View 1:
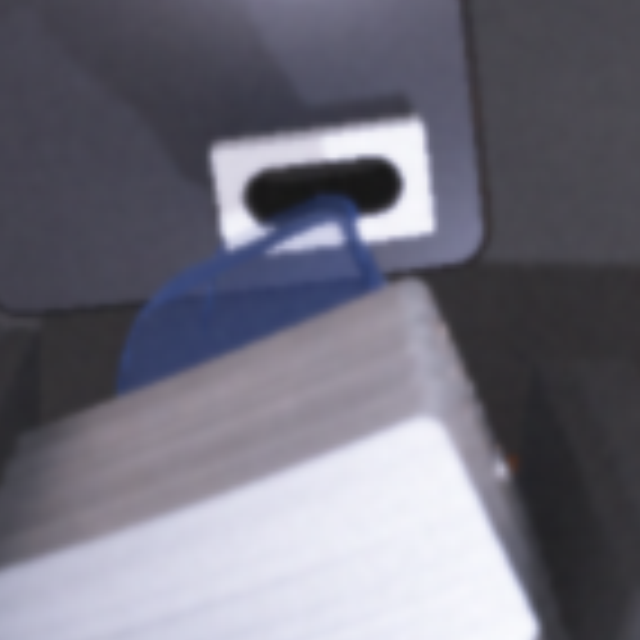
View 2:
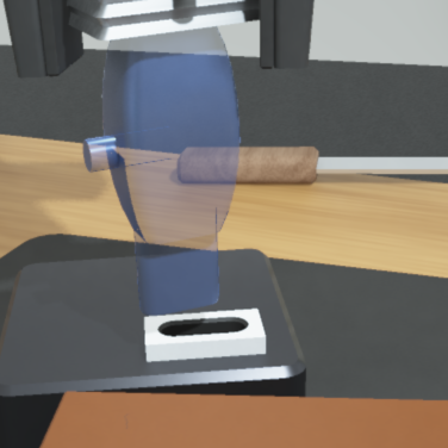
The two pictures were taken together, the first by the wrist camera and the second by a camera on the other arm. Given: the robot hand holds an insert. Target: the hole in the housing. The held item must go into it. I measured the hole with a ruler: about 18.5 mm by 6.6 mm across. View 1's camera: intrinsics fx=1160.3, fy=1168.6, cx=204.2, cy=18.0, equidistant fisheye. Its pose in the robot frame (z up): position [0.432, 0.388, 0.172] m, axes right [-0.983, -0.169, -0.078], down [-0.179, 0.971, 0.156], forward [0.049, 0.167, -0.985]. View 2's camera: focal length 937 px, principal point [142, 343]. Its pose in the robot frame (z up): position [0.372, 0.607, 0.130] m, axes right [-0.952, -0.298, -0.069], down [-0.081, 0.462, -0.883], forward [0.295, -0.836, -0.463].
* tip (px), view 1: [286, 236]
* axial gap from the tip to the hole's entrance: 6.8 mm
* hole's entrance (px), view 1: [323, 192]
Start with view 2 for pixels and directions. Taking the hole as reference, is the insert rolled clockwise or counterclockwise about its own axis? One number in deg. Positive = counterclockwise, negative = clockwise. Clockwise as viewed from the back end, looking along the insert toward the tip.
17.6
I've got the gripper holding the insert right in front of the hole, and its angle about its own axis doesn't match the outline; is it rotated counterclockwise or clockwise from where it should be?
It's rotated 17.6° counterclockwise from where it should be.
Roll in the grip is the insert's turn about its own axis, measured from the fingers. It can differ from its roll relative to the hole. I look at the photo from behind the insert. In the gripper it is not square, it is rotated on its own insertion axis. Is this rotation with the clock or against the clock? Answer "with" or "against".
against
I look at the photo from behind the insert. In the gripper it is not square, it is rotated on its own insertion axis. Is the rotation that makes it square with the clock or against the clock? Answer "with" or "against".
with
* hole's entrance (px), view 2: [203, 326]
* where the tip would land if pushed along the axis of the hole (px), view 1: [286, 217]
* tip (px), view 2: [180, 305]
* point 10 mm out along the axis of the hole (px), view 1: [325, 218]
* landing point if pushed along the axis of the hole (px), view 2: [181, 333]
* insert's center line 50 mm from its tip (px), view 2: [166, 66]
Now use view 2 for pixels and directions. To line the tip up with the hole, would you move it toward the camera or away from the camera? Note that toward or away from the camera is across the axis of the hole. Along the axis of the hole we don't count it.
away
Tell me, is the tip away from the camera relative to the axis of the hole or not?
no
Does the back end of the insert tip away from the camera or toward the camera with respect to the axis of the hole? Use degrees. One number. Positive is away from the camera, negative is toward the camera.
0.0
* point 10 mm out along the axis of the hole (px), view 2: [201, 284]
